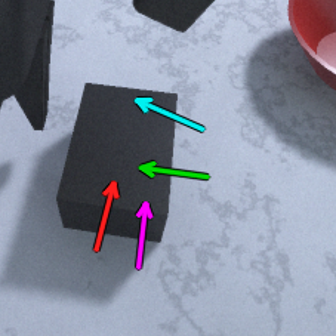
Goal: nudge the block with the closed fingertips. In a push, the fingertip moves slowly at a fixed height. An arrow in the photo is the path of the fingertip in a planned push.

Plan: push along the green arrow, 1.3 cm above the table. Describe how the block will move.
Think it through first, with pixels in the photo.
The push goes from (207, 176) to (141, 167).
In the photo, it goes mostly left.
The center of mass is at (121, 159). Projected to the push's height, it's at (121, 165).
The push's line passes through the center of mass.
Pushing left, through the center of mass, slides it with almost no turn.
Answer: It slides along with almost no turn.
